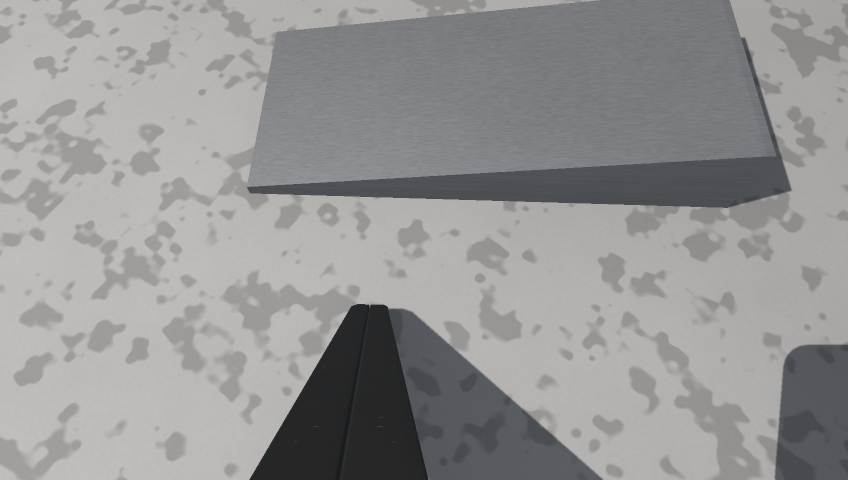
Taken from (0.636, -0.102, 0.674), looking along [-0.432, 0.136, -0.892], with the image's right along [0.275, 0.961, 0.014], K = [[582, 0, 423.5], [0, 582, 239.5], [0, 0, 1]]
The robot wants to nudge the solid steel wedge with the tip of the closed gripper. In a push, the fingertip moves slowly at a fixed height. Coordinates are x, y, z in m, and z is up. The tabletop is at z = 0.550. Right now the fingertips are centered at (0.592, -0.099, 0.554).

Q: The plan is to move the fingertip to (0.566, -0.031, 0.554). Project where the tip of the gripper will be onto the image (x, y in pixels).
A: (610, 149)

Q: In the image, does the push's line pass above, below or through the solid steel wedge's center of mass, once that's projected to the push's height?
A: Below it

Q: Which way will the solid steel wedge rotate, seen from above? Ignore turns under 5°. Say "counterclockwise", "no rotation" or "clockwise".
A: counterclockwise
